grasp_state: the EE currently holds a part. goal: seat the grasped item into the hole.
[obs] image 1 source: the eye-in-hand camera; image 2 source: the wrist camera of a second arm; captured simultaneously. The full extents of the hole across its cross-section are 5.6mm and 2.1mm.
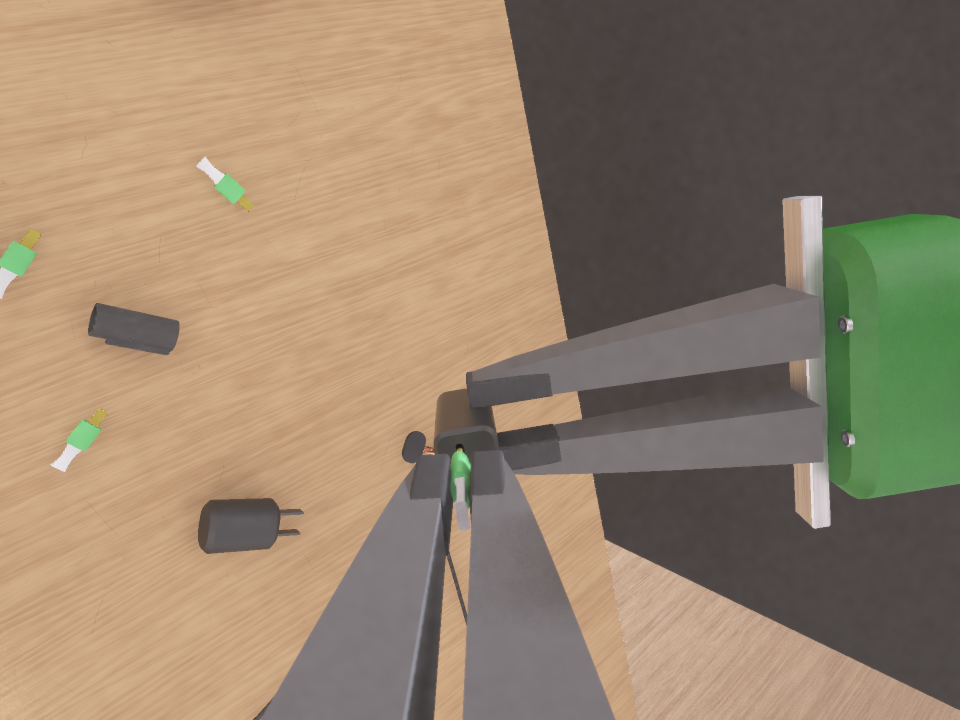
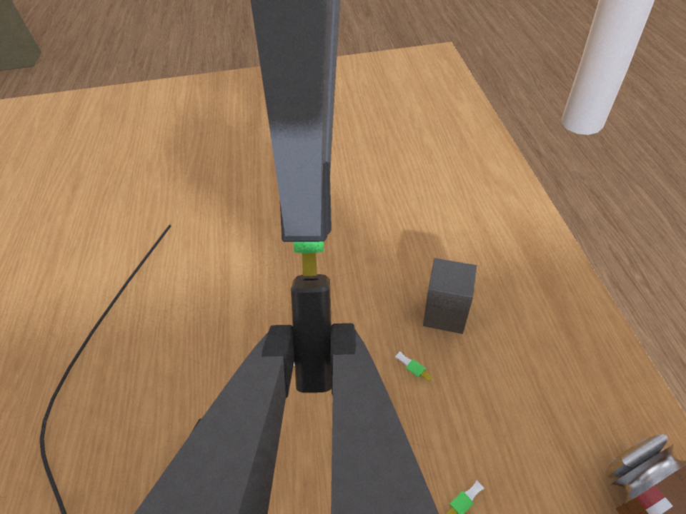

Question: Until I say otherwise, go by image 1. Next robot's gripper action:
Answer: It's lined up and straight, so slide it straight in.

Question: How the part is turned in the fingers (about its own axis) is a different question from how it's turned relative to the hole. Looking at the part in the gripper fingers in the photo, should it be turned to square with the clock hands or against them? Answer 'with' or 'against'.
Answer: with

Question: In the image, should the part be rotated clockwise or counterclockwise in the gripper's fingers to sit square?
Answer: clockwise

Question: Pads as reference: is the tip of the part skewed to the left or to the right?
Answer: Left
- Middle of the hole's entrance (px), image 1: (460, 453)
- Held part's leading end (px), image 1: (460, 456)
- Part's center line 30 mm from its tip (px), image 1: (462, 507)
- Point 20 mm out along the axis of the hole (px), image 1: (461, 484)
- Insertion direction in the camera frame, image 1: [-0.04, -0.25, 0.97]
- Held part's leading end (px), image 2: (309, 275)
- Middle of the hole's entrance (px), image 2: (310, 279)
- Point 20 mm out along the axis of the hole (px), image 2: (308, 223)
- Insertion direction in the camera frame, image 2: [0.02, 0.97, 0.25]
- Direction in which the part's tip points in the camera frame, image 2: [0.02, 0.97, 0.26]
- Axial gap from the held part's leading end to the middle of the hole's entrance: 1.6 mm
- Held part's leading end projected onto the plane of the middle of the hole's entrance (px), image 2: (310, 279)
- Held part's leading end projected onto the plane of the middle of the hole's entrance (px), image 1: (460, 454)
